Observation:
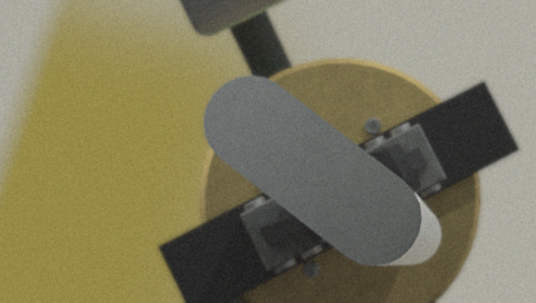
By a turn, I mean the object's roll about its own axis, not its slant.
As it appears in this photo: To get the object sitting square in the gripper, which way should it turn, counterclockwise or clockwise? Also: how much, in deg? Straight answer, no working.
25.2 degrees clockwise
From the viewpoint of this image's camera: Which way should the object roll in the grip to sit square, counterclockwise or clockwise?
Clockwise
